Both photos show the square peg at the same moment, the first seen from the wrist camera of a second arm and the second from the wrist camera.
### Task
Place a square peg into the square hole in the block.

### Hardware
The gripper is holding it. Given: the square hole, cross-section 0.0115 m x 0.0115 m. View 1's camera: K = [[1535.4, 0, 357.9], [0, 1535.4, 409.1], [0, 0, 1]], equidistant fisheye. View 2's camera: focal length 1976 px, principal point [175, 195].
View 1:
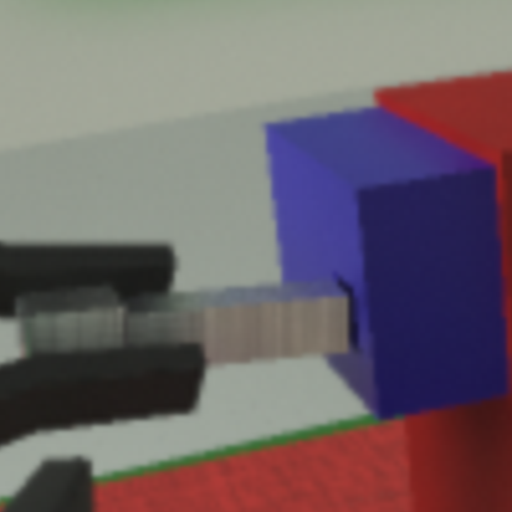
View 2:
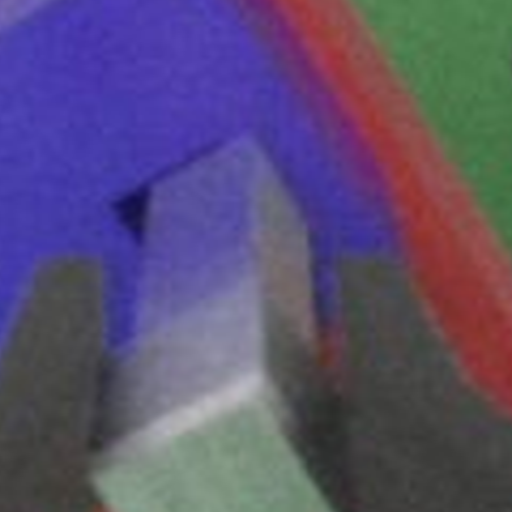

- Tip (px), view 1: [339, 315]
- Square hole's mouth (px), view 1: [346, 313]
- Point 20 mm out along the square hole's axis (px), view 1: [235, 334]
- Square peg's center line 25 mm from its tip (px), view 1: [196, 328]
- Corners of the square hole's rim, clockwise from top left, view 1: [334, 273], [353, 291], [359, 354], [340, 334]
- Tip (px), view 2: [229, 203]
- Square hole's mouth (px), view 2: [197, 224]
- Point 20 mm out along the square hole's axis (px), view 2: [203, 334]
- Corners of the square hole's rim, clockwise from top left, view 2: [110, 206], [219, 145], [283, 242], [177, 300]
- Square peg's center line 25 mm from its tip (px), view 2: [226, 320]
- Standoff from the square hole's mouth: 2.3 mm
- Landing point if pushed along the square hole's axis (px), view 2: [228, 192]
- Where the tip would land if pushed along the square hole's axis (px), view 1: [352, 312]
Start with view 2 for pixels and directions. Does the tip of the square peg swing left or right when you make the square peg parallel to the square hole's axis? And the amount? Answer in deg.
Left, 2°
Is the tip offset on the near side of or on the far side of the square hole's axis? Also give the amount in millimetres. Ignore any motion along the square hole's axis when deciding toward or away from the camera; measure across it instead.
Near side, 3.0 mm
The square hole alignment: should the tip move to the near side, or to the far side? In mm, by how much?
Far side, 3.0 mm
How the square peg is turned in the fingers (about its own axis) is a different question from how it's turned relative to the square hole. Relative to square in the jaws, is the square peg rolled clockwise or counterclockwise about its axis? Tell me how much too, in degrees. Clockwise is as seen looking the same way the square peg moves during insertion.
Counterclockwise, 30°
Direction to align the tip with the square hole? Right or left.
Left
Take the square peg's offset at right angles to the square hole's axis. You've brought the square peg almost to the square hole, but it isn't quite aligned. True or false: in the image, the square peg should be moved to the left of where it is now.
True
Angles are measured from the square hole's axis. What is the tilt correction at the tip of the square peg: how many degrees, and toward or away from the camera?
5° toward the camera
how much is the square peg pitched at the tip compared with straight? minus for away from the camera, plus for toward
-5°
